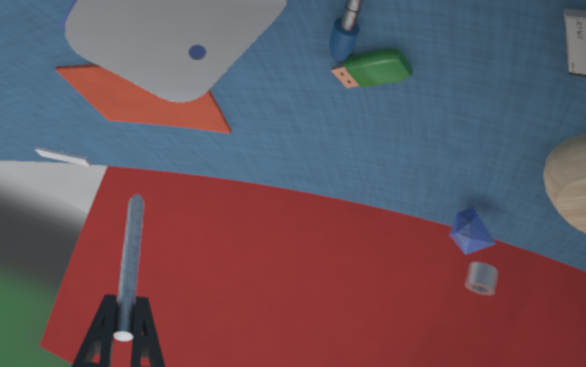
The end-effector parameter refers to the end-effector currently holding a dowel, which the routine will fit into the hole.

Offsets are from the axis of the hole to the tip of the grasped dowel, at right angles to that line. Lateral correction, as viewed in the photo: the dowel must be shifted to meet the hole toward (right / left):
Right
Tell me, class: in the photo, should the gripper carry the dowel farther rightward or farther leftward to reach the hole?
It should carry it farther rightward.
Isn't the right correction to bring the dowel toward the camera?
Yes
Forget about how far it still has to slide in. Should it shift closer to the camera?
Yes
